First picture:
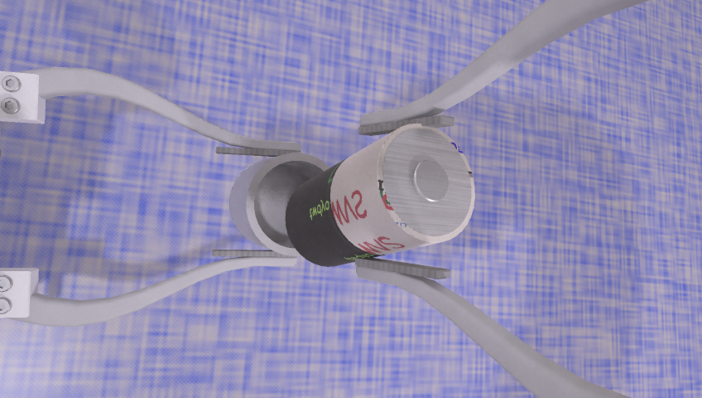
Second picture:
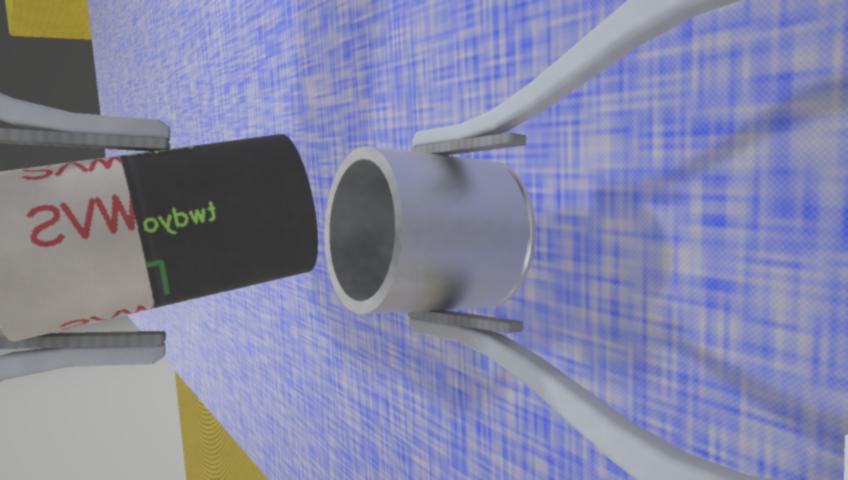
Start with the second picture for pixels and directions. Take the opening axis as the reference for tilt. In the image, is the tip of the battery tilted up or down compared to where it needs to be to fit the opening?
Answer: up
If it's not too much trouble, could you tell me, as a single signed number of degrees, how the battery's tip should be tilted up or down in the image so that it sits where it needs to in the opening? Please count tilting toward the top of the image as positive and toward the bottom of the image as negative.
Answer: -13°
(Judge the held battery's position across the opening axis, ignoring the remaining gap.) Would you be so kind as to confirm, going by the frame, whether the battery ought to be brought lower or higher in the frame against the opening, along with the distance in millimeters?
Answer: Lower, 6 mm
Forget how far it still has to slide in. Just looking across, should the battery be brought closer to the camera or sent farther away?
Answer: closer
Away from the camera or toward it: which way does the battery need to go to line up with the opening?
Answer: toward
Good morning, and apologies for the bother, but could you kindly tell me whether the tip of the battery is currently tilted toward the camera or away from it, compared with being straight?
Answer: Toward
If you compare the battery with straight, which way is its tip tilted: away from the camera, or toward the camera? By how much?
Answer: Toward the camera, 7 degrees
